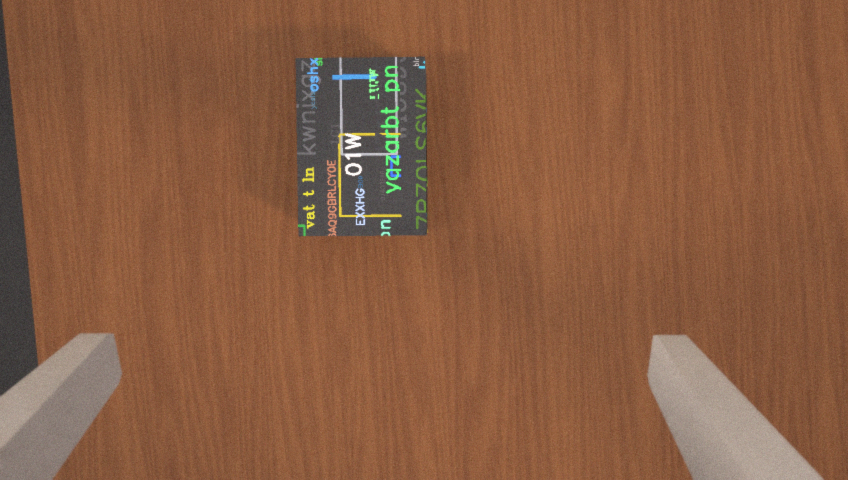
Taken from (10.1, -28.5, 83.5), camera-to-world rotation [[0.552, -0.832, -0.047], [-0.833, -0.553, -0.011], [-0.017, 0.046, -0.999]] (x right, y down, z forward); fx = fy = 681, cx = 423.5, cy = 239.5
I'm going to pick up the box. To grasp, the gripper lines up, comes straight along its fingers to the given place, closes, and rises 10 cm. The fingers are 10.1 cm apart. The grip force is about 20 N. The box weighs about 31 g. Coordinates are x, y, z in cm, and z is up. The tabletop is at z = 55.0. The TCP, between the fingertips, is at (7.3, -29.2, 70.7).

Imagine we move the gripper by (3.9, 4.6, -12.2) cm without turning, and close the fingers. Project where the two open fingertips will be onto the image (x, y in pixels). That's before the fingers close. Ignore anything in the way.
(224, 124) and (500, 124)

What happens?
It's held firmly, and lifts cleanly.
